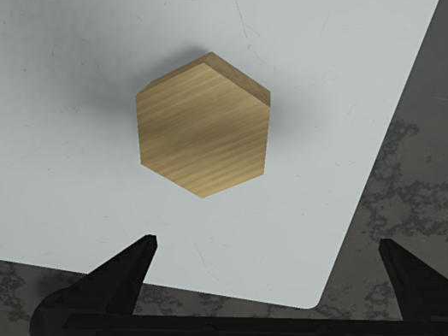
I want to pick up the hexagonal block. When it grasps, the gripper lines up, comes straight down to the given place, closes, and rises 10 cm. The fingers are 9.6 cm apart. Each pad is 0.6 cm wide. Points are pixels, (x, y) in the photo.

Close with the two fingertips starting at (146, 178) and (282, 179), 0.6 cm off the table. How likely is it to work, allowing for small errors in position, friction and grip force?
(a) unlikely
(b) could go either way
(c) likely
a
